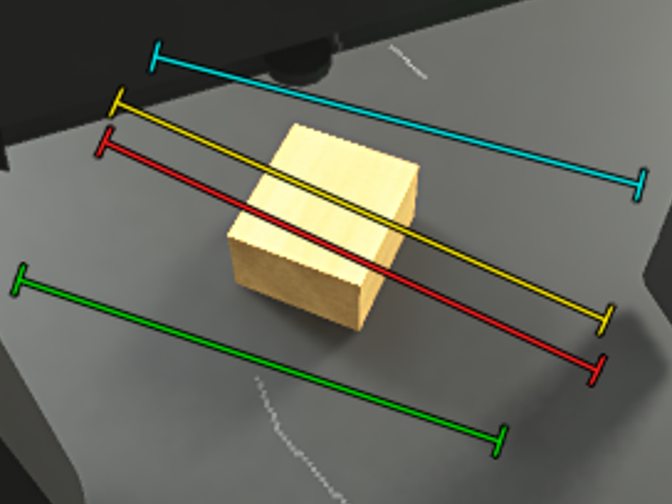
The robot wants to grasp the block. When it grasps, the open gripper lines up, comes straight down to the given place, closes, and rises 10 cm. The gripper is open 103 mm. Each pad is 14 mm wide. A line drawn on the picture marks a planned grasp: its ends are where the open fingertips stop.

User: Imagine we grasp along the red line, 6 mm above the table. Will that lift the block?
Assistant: Yes.
